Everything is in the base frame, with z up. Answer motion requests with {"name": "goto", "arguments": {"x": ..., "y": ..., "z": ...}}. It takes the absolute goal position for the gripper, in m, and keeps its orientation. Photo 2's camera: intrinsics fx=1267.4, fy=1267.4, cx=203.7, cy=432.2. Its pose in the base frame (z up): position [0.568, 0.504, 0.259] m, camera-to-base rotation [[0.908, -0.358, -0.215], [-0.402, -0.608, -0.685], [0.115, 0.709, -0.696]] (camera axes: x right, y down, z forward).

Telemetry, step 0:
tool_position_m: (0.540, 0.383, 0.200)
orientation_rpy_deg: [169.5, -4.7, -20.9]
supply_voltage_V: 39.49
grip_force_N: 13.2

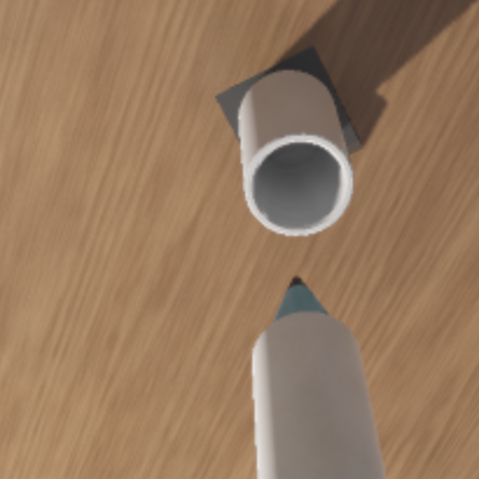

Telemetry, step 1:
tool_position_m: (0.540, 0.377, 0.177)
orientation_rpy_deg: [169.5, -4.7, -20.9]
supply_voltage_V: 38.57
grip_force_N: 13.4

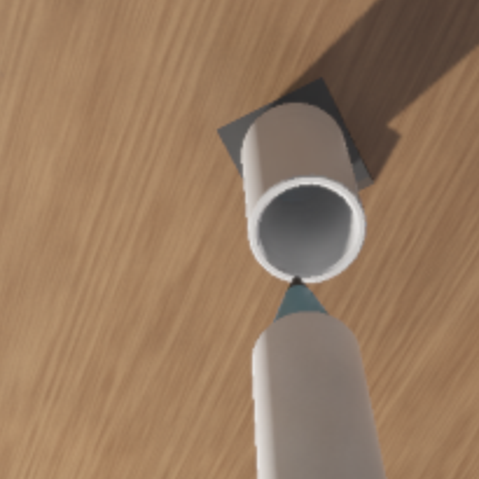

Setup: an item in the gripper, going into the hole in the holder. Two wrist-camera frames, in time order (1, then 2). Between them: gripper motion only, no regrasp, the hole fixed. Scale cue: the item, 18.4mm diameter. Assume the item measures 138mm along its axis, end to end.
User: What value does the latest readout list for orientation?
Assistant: [169.5, -4.7, -20.9]

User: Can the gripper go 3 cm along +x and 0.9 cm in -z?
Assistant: {"name": "goto", "arguments": {"x": 0.570, "y": 0.377, "z": 0.168}}

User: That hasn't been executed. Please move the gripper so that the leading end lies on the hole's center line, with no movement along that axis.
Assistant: {"name": "goto", "arguments": {"x": 0.543, "y": 0.374, "z": 0.178}}
